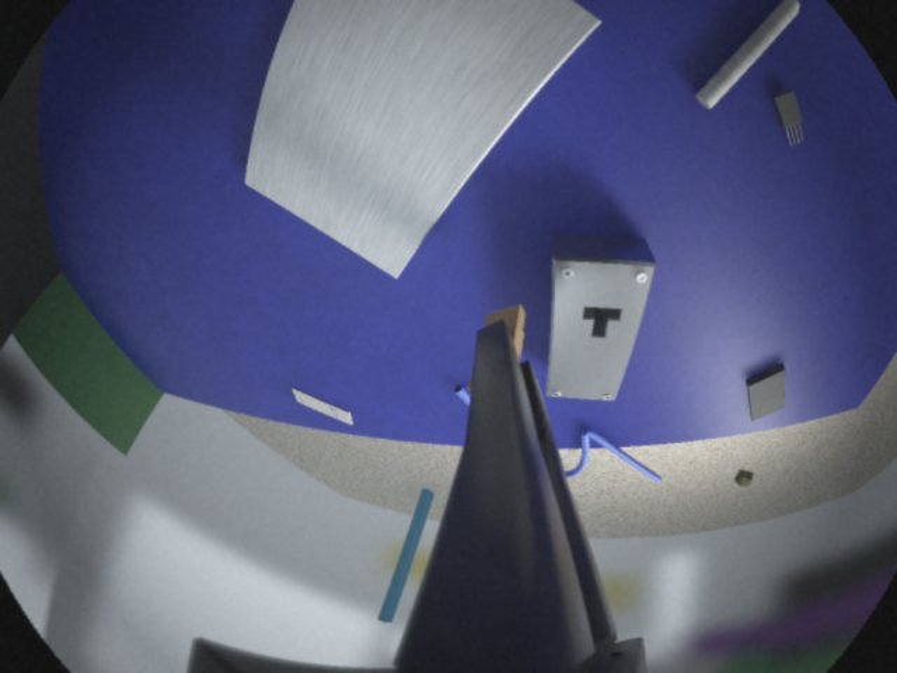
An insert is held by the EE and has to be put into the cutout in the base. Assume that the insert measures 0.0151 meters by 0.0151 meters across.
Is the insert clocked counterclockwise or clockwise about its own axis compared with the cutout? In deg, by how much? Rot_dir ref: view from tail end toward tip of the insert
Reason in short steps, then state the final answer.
Across its tip, its midline runs from (497,324) to (526,317)
Matched to the cutout, that would run from (495,320) to (527,321)
So it's rolled about 22° counterclockwise
So: Counterclockwise, 22°

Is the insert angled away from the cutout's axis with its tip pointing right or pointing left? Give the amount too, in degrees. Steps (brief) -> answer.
Tip at (511,320)
10 mm back along its center line: (508,337)
If it were straight, that would be at (508,337)
The difference has a component of 0.0 px left
At about 2.46 px/mm, that's 0.0 / 2.46 = 0.0 mm
Its tail end leans asin(0.0 / 10) = 0° that way
So: 0°
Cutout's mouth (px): (600,323)
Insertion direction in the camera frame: [0.26, -0.71, 0.65]
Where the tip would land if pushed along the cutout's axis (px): (512,317)
